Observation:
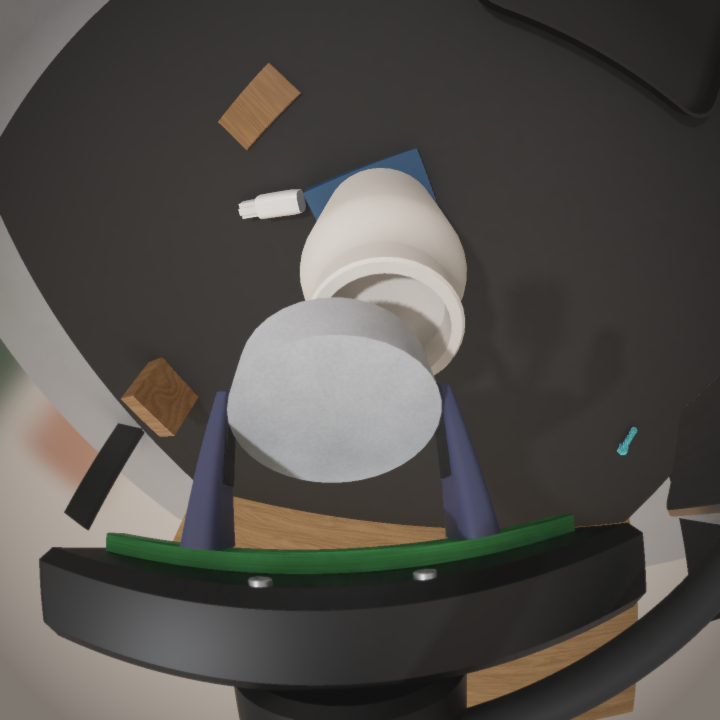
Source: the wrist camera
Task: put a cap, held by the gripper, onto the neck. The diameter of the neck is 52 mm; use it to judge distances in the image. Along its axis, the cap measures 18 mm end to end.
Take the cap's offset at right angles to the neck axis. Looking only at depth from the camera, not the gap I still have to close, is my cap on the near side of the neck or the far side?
It's on the far side.
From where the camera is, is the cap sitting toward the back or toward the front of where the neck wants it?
back
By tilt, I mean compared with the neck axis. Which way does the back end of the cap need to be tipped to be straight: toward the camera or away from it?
The back end needs to be tipped away from the camera.
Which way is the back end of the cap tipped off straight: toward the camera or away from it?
The back end is tipped toward the camera.
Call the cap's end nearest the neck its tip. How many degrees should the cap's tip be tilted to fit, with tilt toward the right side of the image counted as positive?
7°
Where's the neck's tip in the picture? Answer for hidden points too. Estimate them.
[385, 334]
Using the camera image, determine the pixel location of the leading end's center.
[333, 381]
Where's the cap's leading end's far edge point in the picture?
[333, 441]
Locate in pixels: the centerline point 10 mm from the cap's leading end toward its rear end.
[334, 405]
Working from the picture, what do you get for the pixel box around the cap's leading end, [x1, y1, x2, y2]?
[239, 297, 426, 441]
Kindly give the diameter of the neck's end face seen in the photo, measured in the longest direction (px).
154
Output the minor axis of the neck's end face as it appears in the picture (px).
127
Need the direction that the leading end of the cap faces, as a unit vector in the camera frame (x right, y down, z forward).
[-0.08, -0.61, 0.79]
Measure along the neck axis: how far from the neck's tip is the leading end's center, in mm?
13.4 mm
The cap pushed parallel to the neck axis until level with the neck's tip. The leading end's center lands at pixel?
[337, 354]
